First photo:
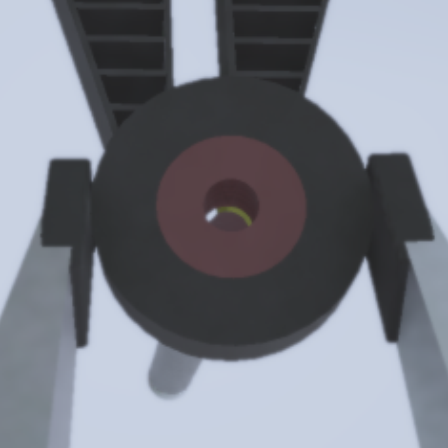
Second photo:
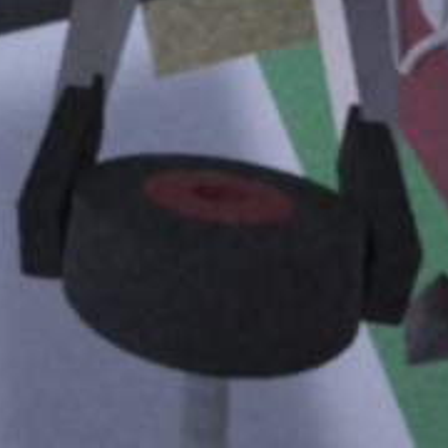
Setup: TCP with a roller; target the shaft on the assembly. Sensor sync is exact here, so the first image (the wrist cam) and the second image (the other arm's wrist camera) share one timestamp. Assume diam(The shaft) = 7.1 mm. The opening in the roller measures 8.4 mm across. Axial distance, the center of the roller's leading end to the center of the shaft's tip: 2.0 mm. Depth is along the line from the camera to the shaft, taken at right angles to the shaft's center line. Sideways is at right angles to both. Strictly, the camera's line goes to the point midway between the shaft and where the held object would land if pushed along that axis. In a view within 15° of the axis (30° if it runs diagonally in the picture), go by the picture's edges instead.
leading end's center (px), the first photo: (227, 231)
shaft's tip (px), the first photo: (228, 232)
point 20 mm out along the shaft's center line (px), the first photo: (244, 192)
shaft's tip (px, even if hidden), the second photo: (206, 308)
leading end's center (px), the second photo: (209, 291)
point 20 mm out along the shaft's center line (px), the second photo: (211, 156)
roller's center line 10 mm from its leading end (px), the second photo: (216, 215)
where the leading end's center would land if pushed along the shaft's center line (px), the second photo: (208, 306)
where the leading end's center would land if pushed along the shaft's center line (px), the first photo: (226, 234)
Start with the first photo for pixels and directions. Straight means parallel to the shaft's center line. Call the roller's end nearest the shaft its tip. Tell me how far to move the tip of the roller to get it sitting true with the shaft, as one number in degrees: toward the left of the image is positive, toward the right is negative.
4°
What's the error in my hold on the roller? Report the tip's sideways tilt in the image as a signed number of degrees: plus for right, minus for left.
4°
